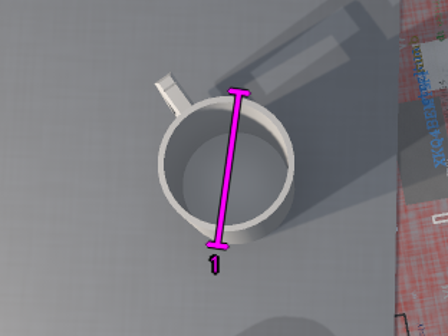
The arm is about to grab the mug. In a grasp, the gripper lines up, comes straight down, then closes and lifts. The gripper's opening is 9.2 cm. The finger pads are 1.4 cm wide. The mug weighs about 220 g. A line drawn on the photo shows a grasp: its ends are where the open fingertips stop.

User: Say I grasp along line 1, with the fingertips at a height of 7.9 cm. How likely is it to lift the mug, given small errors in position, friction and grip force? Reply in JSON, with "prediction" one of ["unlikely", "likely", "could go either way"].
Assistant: {"prediction": "likely"}
